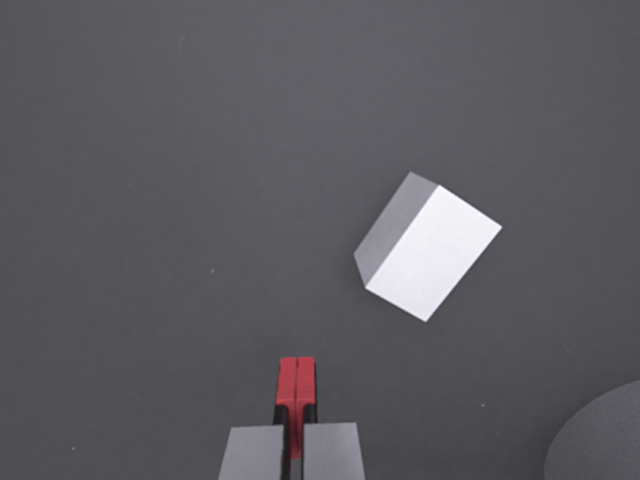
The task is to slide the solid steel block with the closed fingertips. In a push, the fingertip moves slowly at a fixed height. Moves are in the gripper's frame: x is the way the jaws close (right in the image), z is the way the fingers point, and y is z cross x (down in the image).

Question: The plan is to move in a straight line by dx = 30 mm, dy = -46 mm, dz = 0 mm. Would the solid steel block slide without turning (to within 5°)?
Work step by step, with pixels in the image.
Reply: The push goes from [298, 384] to [379, 274].
In the image, it goes mostly up.
The center of mass is at [417, 242]. Projected to the push's height, it's at [427, 253].
The push's line passes left of the center of mass.
Pushing up, left of the center of mass, turns it clockwise.
Answer: No
